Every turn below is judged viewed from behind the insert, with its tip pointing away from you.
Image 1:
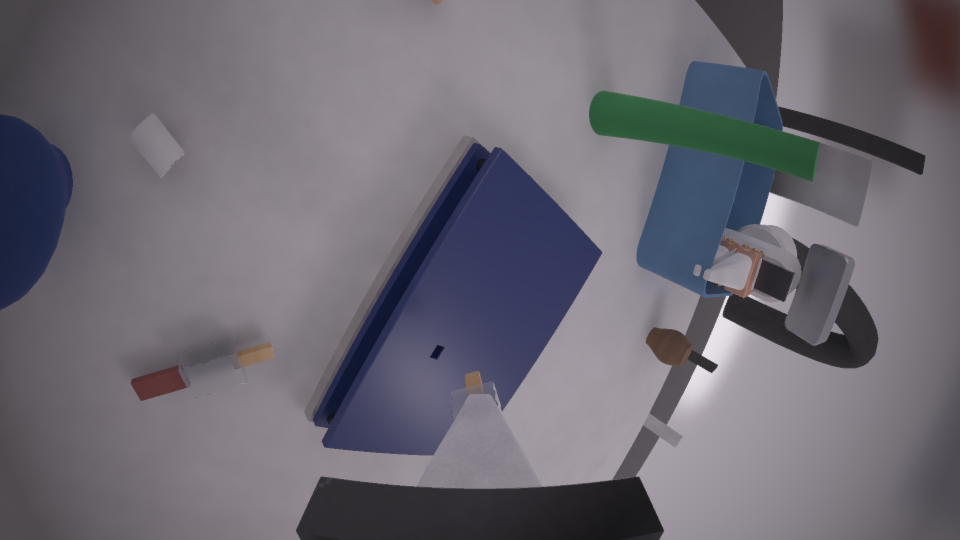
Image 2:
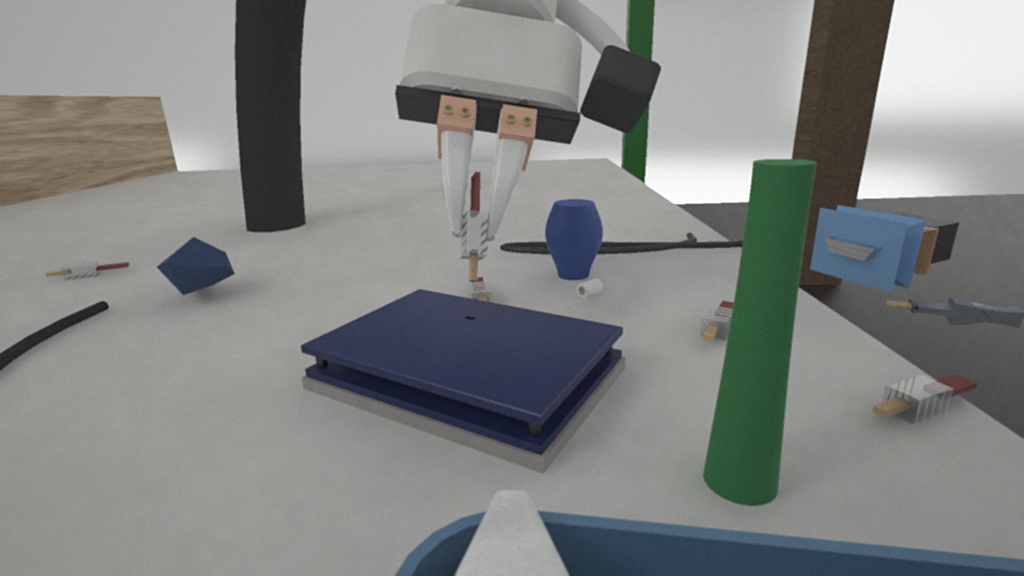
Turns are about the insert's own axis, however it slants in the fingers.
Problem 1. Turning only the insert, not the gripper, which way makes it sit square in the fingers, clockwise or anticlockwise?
Clockwise
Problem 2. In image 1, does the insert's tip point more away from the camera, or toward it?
Away
